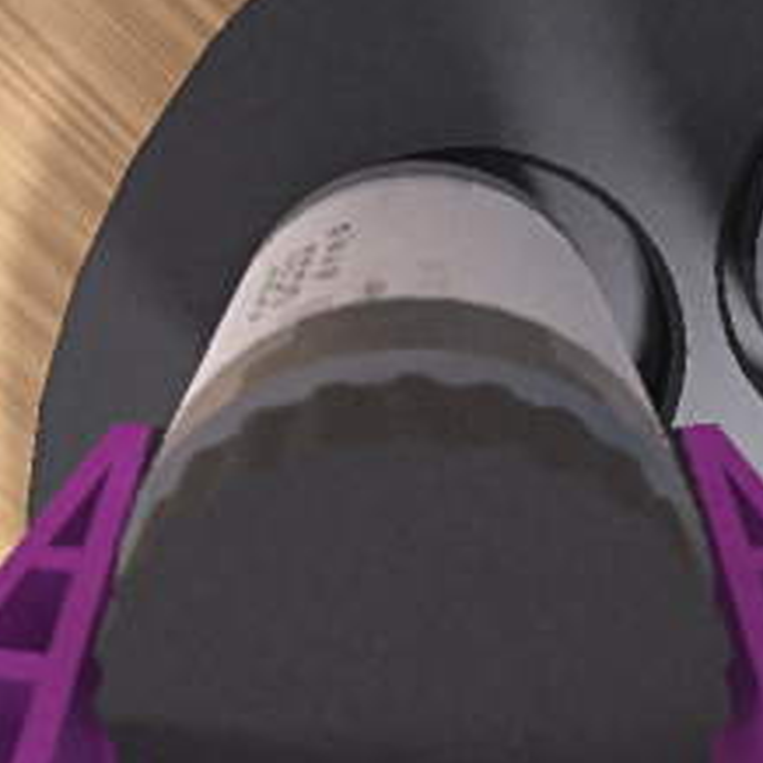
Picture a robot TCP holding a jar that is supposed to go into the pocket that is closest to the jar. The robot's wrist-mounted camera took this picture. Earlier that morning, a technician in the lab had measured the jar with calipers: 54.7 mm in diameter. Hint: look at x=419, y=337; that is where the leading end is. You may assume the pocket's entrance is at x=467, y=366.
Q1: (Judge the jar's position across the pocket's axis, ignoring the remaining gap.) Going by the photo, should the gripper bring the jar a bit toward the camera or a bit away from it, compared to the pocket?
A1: A bit away from the camera, 5.7 mm.
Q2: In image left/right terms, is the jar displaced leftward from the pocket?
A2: Yes
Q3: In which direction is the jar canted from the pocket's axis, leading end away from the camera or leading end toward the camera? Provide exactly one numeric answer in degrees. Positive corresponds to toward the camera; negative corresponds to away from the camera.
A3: 1
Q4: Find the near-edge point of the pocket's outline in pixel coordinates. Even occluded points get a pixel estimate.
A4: x=454, y=160
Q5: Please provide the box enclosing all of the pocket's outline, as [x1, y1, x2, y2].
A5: [259, 161, 673, 549]
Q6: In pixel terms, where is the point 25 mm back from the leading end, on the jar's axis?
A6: x=418, y=403
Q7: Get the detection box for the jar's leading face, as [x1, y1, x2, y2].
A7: [252, 173, 588, 487]
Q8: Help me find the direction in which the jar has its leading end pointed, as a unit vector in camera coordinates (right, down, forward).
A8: [0.01, -0.20, 0.98]
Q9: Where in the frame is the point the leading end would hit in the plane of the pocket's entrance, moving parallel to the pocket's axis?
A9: x=419, y=334
